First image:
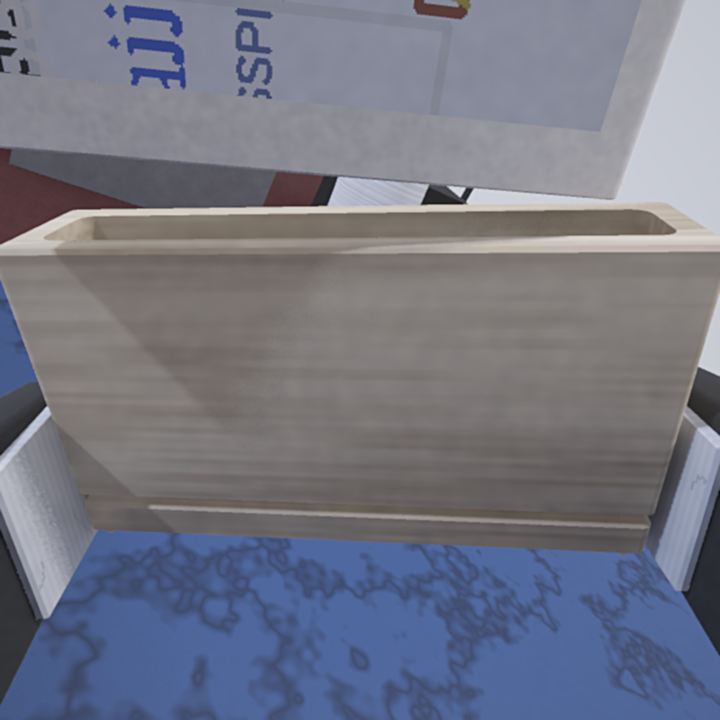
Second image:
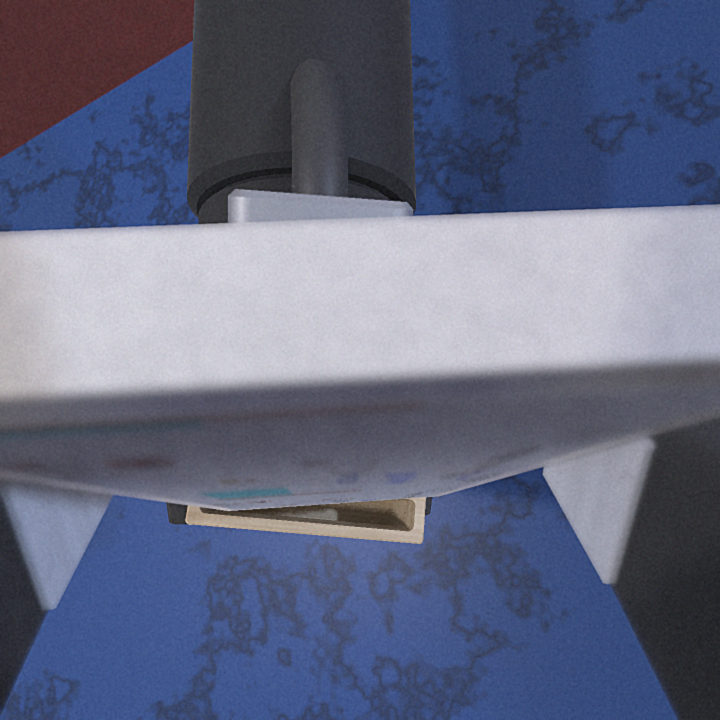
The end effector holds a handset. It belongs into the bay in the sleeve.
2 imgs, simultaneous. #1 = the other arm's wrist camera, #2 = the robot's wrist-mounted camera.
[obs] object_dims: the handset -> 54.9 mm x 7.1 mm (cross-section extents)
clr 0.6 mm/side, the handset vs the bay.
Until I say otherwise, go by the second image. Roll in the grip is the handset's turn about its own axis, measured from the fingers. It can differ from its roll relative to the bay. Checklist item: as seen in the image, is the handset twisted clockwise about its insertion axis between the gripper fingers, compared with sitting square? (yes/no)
No

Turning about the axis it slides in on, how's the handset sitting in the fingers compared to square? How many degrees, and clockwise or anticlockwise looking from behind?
1.8 degrees anticlockwise

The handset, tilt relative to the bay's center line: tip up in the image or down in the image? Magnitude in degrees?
down, 3.6°

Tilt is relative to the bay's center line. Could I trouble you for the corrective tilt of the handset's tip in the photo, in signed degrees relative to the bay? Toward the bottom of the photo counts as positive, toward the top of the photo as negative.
-3.6°

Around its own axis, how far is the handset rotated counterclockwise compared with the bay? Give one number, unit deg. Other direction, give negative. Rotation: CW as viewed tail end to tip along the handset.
9.0

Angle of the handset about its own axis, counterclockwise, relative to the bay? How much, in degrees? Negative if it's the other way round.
9.0

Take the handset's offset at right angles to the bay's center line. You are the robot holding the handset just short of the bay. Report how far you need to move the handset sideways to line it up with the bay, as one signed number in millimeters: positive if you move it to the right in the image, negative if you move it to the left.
-5.1 mm

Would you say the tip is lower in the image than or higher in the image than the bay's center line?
higher

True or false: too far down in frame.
False
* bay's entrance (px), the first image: (346, 224)
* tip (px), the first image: (279, 160)
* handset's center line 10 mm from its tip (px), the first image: (282, 14)
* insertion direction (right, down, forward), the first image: [0.04, 0.87, 0.49]
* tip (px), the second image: (333, 489)
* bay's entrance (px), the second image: (311, 506)
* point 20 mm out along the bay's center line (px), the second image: (319, 508)
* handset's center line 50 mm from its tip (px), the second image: (333, 470)
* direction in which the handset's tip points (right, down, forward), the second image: [-0.04, 0.28, 0.96]
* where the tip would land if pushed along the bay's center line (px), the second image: (330, 489)
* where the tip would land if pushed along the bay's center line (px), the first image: (287, 240)
